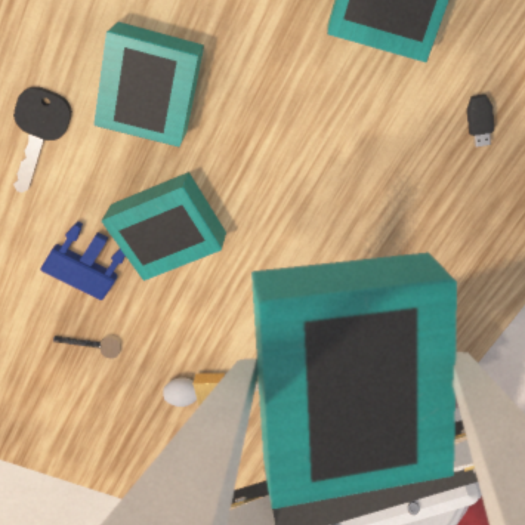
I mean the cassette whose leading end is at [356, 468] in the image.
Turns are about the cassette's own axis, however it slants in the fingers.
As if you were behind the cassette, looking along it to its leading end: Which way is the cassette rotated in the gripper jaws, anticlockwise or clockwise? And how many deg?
anticlockwise, 12 degrees

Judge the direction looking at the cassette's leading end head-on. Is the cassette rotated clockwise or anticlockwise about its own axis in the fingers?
clockwise

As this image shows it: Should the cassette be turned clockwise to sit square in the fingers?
yes

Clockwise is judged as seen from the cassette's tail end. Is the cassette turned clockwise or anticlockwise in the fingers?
anticlockwise
